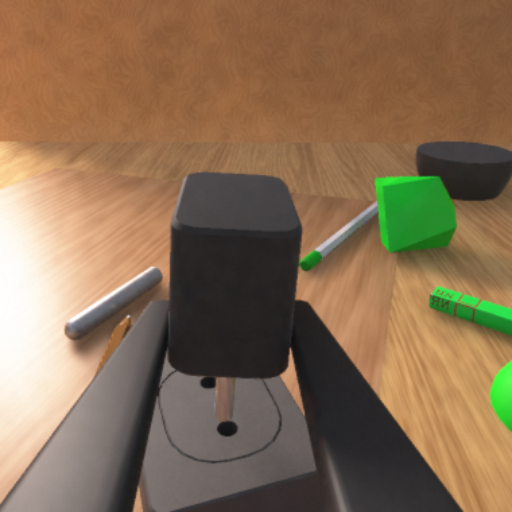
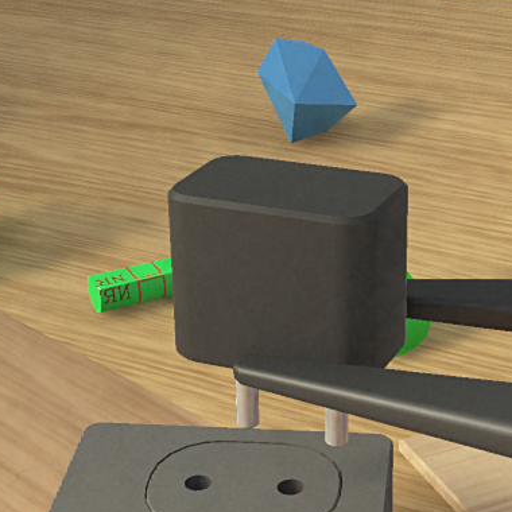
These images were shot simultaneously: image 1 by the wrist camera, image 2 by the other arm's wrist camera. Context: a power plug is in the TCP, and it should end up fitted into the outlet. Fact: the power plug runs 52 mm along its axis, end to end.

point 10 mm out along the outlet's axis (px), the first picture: (216, 374)
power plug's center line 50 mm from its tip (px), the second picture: (288, 194)
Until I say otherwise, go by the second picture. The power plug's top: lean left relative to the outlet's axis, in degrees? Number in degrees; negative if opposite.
-1
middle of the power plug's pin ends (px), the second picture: (292, 433)
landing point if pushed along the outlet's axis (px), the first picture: (224, 431)
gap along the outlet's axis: 13 mm
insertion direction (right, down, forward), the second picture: [0.03, 0.88, 0.48]
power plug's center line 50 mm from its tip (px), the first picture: (235, 204)
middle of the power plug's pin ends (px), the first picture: (224, 389)
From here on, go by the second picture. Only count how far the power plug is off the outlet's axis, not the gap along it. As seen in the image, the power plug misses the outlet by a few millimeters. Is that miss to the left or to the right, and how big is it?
To the right, 10 mm
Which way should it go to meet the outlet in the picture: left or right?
Left
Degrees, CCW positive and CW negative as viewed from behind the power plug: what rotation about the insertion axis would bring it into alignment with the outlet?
17°
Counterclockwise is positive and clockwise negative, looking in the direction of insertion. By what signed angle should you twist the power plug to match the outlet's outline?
+17°
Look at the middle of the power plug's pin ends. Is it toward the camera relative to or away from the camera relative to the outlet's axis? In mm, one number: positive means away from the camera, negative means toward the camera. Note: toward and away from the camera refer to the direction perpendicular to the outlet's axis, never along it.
-3
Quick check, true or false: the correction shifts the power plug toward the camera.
False
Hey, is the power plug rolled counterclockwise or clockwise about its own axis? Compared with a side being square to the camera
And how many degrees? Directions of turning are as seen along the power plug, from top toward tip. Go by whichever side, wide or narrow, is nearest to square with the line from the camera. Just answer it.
clockwise, 24°
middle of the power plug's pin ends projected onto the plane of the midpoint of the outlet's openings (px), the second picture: (293, 489)
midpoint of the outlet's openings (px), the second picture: (244, 484)
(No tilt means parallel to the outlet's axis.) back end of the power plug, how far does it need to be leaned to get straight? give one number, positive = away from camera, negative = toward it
-4°
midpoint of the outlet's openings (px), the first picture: (217, 404)
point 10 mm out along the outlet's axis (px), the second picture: (241, 443)
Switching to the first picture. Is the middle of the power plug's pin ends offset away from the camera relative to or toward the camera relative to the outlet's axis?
toward
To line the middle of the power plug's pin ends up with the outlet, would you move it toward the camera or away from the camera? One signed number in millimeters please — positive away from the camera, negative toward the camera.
10
